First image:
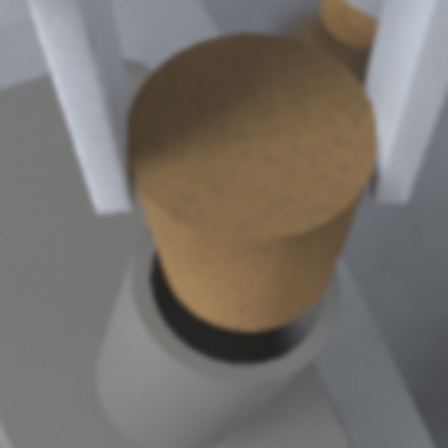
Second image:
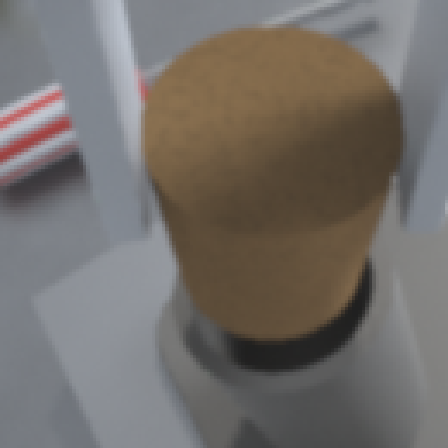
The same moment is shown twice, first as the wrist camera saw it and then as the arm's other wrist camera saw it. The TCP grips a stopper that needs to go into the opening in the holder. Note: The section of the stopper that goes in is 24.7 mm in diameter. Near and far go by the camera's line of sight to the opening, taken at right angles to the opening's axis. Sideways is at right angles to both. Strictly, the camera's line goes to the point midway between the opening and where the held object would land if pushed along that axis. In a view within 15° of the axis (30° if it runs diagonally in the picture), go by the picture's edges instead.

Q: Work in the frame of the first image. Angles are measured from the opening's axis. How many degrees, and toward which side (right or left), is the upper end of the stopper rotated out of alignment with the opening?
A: 12° to the left
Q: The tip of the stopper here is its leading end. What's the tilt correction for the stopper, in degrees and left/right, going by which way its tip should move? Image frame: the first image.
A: 12° left
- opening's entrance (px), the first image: [238, 281]
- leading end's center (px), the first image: [249, 251]
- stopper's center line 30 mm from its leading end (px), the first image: [251, 139]
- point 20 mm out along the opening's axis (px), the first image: [276, 225]
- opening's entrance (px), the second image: [280, 287]
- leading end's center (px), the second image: [270, 258]
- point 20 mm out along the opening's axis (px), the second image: [242, 222]
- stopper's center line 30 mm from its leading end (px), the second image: [272, 134]
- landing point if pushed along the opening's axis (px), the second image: [287, 288]
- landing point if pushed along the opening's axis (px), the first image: [231, 278]
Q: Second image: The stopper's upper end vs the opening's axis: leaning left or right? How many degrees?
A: right, 12 degrees
